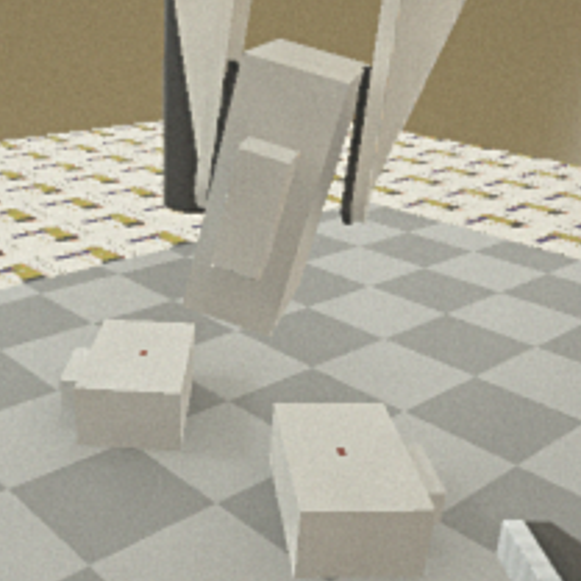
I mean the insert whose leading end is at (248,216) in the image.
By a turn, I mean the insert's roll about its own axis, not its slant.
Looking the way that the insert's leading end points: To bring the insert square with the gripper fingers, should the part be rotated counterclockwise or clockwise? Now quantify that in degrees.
clockwise, 12.3°
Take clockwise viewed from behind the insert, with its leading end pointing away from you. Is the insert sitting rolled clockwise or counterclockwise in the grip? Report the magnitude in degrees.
counterclockwise, 12.3°
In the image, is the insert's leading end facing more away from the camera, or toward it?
toward
